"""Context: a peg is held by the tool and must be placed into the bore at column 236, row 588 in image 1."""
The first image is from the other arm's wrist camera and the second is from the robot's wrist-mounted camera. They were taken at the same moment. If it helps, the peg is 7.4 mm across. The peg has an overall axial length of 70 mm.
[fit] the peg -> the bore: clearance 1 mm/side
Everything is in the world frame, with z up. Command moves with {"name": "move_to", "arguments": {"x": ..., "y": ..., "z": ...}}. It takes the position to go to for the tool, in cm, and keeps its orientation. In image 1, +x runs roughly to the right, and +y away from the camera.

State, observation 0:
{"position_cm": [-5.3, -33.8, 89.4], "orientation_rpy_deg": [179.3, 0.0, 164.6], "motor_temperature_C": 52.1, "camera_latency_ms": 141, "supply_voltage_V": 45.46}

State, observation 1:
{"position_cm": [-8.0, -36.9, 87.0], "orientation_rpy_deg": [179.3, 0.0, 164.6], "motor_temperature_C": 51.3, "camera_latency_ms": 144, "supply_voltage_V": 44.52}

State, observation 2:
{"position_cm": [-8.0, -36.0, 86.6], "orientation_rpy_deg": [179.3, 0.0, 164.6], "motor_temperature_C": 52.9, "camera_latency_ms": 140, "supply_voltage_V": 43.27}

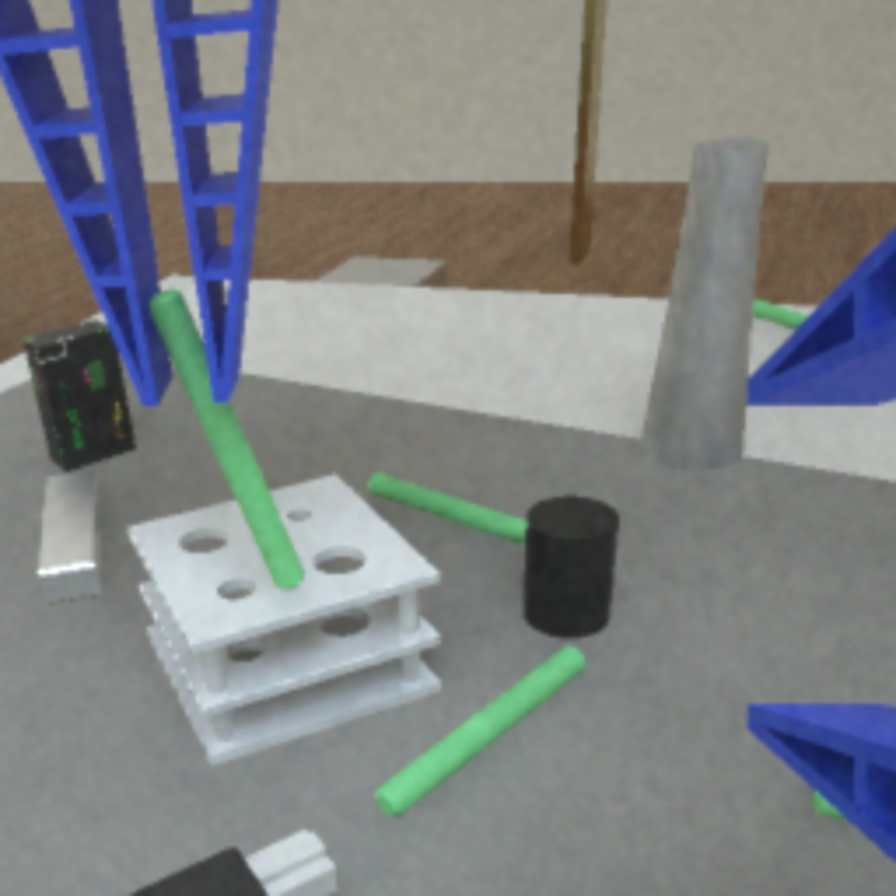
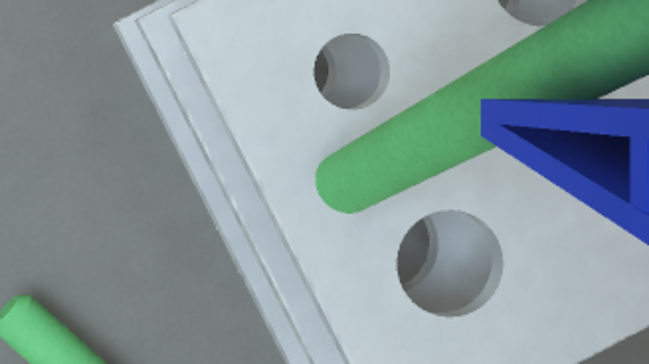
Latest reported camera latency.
140 ms
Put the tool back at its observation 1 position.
{"name": "move_to", "arguments": {"x": -8.0, "y": -36.9, "z": 87.0}}
